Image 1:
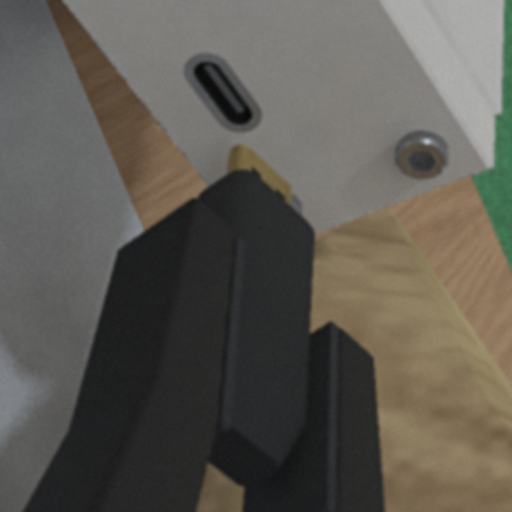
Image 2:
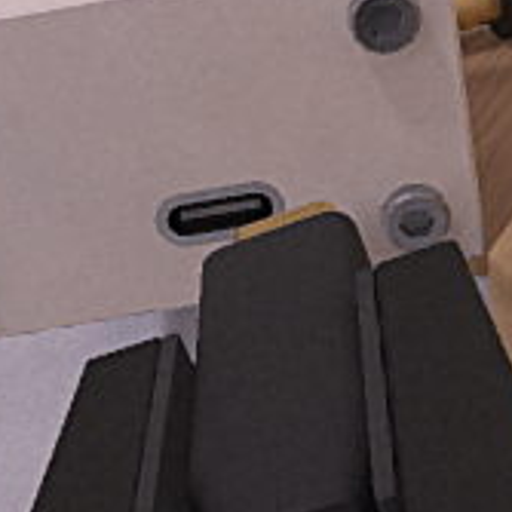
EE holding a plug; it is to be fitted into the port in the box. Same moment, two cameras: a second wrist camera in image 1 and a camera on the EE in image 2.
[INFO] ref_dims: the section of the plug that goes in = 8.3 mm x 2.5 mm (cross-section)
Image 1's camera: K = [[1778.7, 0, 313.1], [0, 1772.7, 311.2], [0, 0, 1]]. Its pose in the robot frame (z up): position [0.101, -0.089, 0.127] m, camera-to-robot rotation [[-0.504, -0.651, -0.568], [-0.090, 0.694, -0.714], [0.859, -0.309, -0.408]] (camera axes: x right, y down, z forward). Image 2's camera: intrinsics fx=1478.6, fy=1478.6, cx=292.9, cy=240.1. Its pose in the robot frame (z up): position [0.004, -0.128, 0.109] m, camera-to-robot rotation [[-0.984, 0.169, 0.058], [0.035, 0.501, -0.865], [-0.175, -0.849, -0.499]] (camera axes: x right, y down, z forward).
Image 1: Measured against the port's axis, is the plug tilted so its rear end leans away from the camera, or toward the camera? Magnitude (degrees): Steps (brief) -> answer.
Tip at (260, 170)
30 mm back along its center line: (242, 377)
If it were straight, that would be at (223, 384)
The difference has a component of 9.8 px toward the camera
At about 7.67 px/mm, that's 9.8 / 7.67 = 1.3 mm
Its rear end leans asin(1.3 / 30) = 2° that way, so its tip points away from the camera
Final answer: Toward, 2°

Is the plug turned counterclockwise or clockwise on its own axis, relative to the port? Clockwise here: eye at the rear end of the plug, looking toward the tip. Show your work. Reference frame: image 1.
Across its tip, its midline runs from (233, 145) to (287, 195)
Matched to the port, that would run from (239, 142) to (281, 198)
So it's rolled about 10° counterclockwise
Final answer: Counterclockwise

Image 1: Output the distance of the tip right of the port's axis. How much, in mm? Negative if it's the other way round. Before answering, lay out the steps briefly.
Tip at (260, 170), port at (223, 93)
Gap along the axis ≈ 7.5 mm
Pushed straight in, it lands at (268, 125)
Its miss has a component of 50.7 px right
Scale that way ≈ 9.68 px/mm
Offset = 50.7 / 9.68 = 5.2 mm
Final answer: 5.2

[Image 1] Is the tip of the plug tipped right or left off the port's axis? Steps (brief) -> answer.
Tip at (260, 170)
30 mm back along its center line: (242, 377)
If it were straight, that would be at (223, 384)
The difference has a component of 16.7 px right
At about 11.26 px/mm, that's 16.7 / 11.26 = 1.5 mm
Its rear end leans asin(1.5 / 30) = 3° that way, so its tip points left
Final answer: Left

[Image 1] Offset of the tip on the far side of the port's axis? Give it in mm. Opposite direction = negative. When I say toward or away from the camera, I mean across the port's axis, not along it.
2.9

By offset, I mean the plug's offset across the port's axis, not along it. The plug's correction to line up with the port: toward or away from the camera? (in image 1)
Toward
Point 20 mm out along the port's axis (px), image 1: (196, 220)
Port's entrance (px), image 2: (220, 214)
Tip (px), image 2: (285, 225)
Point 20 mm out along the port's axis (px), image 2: (218, 352)
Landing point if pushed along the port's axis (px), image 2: (282, 180)

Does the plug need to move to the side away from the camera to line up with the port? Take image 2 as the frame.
Yes

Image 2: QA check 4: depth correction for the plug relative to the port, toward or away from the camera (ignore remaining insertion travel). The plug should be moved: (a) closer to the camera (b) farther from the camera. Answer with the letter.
b
